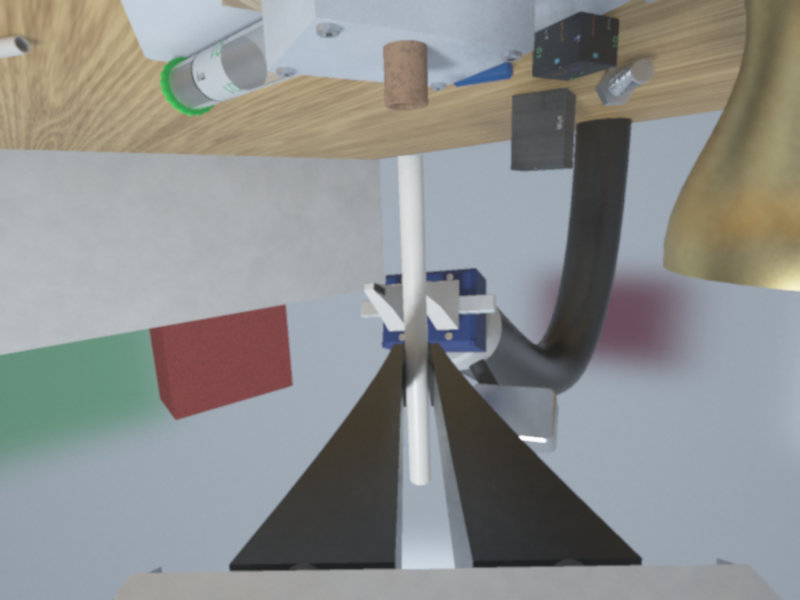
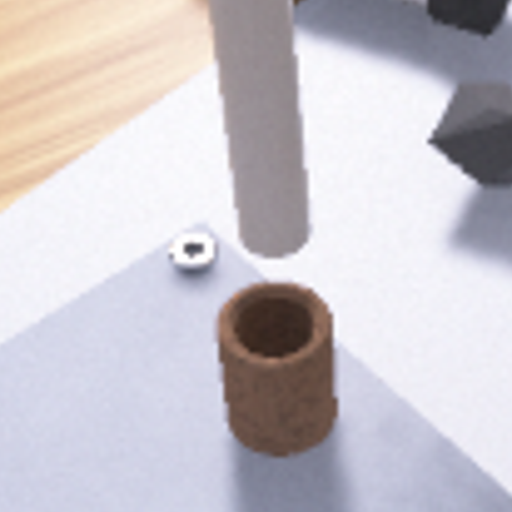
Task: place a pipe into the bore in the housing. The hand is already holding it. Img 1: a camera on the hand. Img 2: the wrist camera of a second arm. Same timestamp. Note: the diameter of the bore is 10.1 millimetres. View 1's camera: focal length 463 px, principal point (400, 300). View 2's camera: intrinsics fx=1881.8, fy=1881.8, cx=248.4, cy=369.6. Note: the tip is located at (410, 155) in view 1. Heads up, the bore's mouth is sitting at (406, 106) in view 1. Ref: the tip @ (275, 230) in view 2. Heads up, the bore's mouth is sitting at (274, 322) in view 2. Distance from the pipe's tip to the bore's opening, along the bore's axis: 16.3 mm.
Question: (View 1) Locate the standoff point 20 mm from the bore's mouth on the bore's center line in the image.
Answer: (408, 167)
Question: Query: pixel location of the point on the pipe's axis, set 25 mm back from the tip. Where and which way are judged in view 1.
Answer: (412, 228)
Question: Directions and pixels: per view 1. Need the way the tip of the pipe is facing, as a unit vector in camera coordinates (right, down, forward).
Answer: [-0.04, -0.96, -0.27]
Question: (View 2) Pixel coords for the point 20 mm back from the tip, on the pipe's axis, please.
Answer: (262, 113)
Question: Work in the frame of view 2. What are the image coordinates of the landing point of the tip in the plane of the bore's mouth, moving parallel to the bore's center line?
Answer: (282, 319)
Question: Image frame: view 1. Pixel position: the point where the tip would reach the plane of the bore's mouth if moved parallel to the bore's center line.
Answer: (409, 105)
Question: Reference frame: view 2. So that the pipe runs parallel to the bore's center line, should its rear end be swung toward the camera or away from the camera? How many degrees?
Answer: 3° away
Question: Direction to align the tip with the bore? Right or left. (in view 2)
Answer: left
